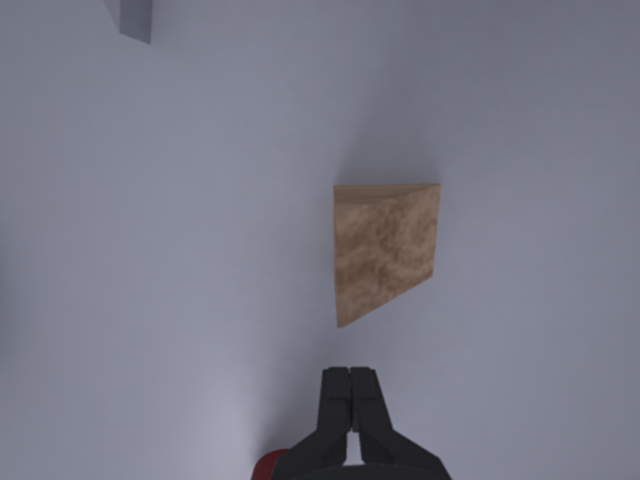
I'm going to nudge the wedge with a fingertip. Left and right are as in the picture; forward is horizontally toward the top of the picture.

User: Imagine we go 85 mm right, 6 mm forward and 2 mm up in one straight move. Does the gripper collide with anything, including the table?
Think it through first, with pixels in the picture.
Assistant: Path of the gripper's tip: (348, 383) to (571, 375)
Height above the table: 37 mm to 39 mm
Nothing is in the way.
Answer: No
